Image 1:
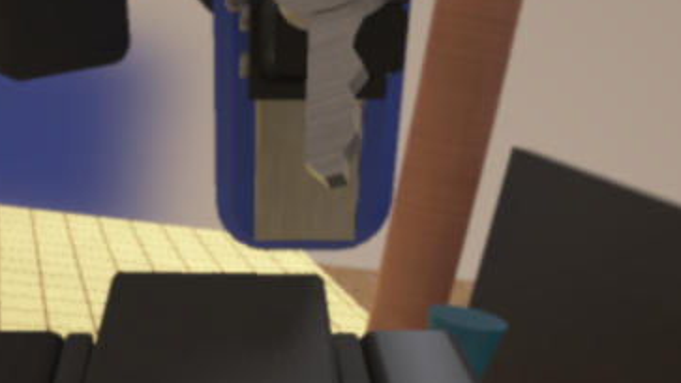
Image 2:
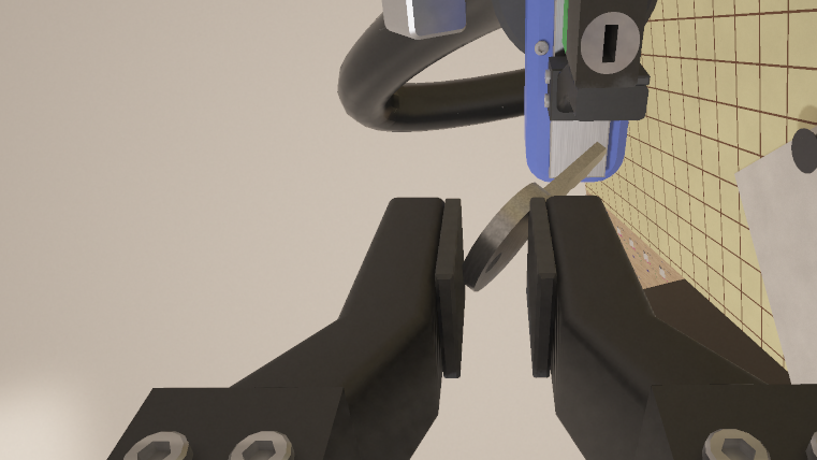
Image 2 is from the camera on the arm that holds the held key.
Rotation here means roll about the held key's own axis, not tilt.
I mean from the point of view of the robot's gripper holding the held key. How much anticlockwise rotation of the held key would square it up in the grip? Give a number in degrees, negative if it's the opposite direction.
24
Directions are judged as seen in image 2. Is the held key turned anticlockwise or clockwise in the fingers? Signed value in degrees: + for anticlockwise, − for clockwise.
-24
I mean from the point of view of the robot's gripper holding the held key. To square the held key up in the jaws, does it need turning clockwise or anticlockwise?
anticlockwise
